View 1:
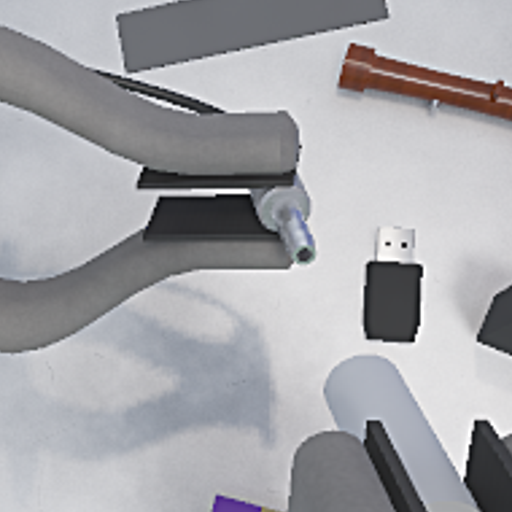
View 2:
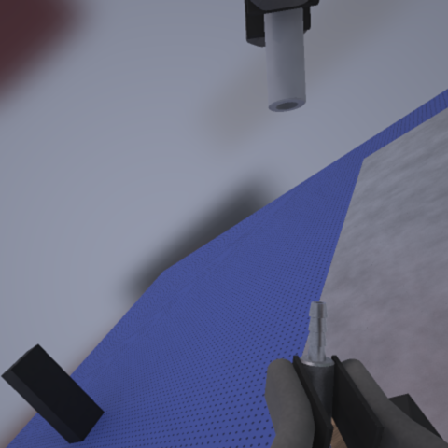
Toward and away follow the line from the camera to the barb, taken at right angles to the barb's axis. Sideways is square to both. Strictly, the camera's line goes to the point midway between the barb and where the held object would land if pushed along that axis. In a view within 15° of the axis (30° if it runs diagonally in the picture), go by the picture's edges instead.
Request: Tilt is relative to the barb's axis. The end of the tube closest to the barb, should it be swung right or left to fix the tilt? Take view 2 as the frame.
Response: It should be swung left.
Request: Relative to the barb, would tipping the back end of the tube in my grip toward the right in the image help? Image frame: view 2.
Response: Yes
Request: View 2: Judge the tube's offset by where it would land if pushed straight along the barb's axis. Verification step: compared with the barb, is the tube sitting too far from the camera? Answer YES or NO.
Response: NO
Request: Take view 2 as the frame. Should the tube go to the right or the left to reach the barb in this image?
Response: The right
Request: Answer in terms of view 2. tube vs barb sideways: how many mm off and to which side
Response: 10 mm, left
